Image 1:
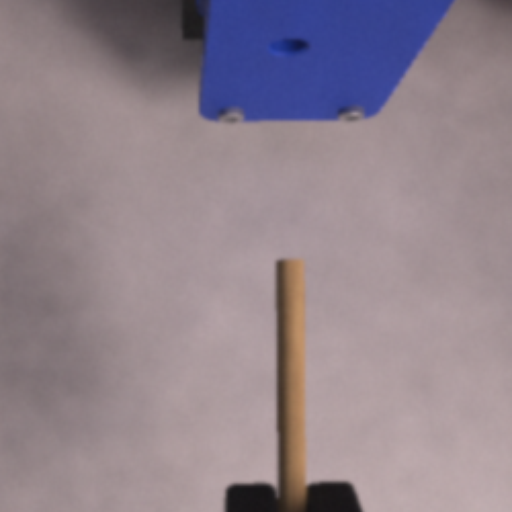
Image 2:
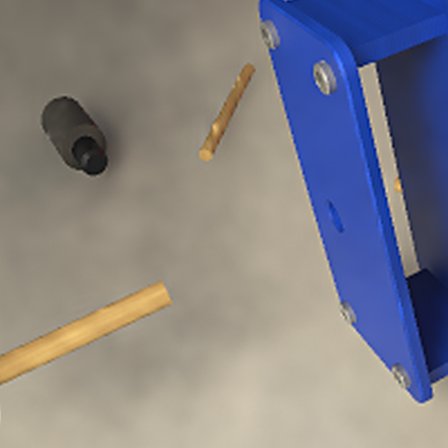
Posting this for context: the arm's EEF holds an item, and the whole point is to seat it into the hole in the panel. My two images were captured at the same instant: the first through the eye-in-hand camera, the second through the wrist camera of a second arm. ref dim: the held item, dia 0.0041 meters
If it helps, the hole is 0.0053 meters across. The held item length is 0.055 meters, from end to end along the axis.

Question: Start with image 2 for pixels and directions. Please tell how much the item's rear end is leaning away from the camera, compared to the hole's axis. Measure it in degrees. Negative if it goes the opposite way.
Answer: 0
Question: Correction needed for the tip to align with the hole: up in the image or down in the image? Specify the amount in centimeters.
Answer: down, 0.05 cm
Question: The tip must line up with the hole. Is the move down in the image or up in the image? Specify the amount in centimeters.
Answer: down, 0.05 cm
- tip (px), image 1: [289, 261]
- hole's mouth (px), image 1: [288, 47]
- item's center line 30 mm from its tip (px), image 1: [291, 470]
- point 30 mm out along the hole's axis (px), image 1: [290, 261]
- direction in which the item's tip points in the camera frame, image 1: [-0.01, -1.00, -0.06]
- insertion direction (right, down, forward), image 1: [-0.01, -1.00, -0.06]
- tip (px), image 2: [166, 292]
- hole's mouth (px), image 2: [334, 216]
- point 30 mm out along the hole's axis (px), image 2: [168, 294]
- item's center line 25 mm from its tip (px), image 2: [26, 358]
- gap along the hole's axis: 3.01 cm
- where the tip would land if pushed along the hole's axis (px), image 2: [333, 214]
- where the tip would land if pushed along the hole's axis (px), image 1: [288, 46]
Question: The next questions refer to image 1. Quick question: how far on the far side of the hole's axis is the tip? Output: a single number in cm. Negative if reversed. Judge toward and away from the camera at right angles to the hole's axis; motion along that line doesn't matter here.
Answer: -0.05
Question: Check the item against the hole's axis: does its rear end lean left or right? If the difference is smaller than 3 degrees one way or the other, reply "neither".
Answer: neither
